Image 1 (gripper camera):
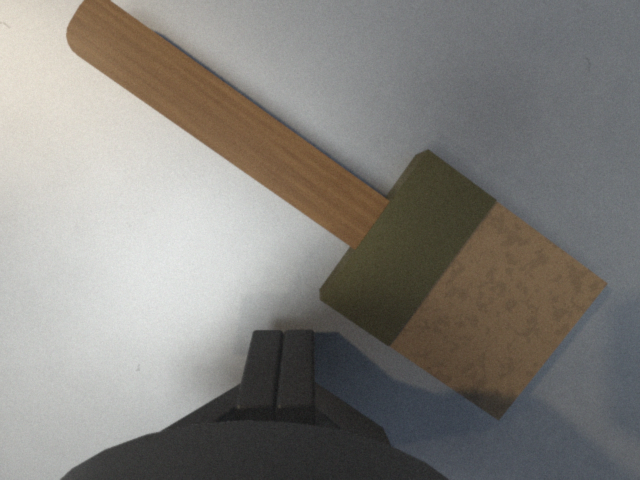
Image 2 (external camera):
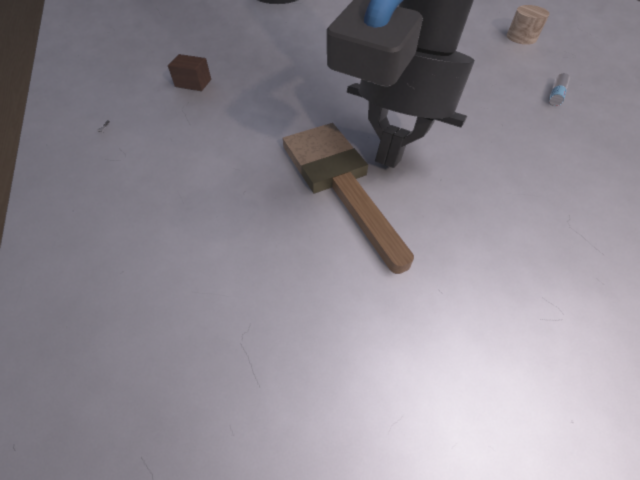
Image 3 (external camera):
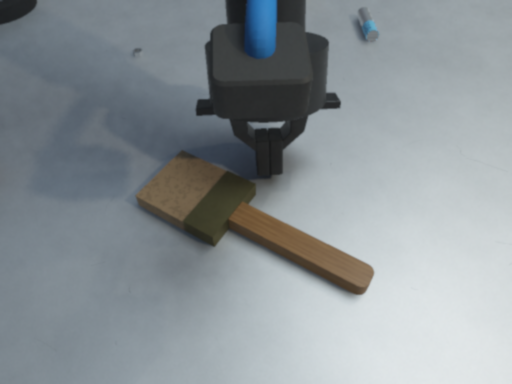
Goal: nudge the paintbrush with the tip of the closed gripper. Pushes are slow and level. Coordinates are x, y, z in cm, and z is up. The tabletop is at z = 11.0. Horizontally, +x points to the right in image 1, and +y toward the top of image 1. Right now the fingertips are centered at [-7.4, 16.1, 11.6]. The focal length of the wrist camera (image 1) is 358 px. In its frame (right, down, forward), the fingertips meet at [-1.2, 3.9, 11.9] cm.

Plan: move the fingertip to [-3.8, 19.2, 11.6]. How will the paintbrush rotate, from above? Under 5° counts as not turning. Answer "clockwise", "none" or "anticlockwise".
anticlockwise

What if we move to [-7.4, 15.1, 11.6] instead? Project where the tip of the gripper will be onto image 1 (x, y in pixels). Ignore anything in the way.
[285, 386]
